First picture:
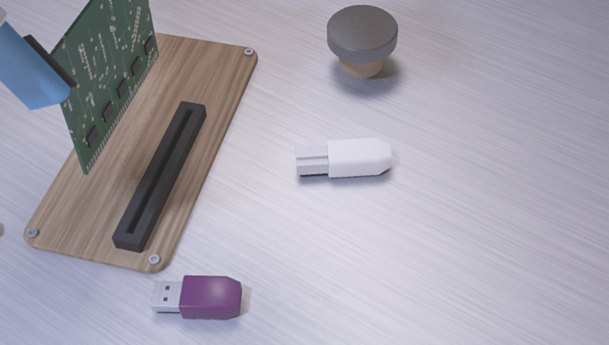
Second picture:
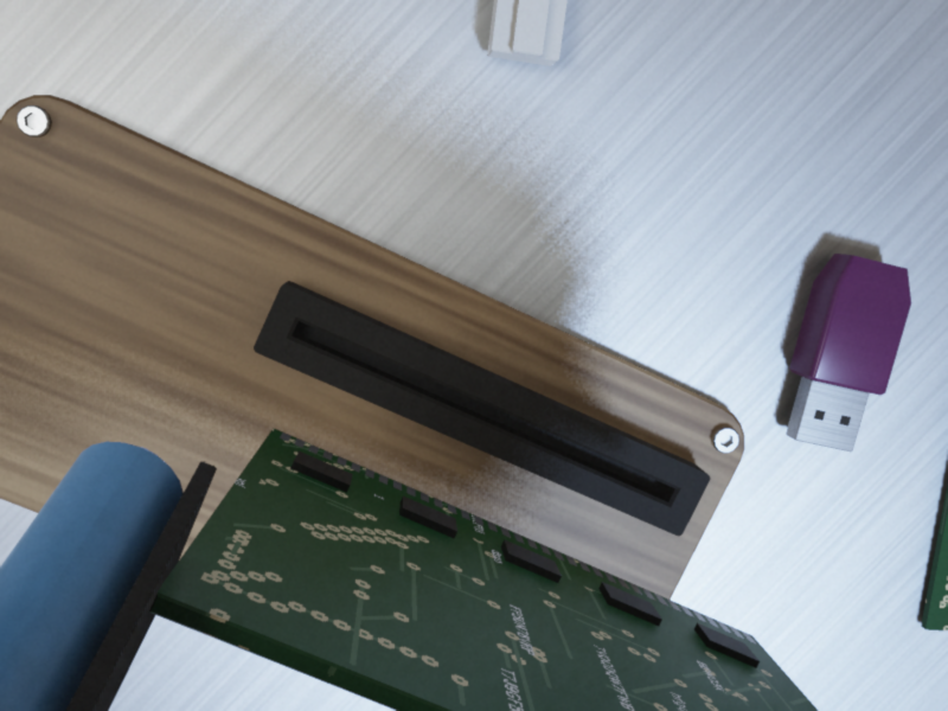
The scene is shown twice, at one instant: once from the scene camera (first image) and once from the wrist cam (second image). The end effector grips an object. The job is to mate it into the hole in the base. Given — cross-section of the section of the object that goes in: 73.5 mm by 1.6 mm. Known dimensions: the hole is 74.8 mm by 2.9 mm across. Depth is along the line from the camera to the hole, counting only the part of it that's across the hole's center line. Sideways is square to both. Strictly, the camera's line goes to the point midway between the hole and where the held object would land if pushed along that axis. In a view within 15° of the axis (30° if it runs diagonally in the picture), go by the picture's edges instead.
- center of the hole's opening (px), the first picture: (161, 167)
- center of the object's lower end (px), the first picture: (124, 111)
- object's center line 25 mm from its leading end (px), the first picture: (112, 65)
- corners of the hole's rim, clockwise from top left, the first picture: (186, 109), (192, 110), (132, 232), (126, 231)
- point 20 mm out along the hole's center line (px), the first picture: (153, 138)
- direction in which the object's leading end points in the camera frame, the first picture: [0.00, 0.66, 0.75]
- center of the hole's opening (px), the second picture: (491, 415)
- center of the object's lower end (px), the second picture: (519, 540)
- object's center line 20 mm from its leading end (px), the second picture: (540, 594)
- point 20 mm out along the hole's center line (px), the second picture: (506, 444)
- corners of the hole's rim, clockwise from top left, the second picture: (299, 322), (675, 489), (668, 502), (292, 337)
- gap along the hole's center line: 38.5 mm
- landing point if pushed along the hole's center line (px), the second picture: (487, 464)
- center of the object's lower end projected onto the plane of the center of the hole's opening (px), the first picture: (142, 169)
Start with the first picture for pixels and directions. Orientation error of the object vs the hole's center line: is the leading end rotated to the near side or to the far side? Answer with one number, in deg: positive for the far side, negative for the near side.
-1
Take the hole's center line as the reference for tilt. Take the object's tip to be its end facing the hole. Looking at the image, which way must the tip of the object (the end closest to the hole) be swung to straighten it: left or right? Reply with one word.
right
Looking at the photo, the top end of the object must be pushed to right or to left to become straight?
left
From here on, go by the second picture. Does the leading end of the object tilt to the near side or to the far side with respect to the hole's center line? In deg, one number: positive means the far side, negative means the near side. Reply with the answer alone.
+2
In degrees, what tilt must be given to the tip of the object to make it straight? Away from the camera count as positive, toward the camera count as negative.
-2°
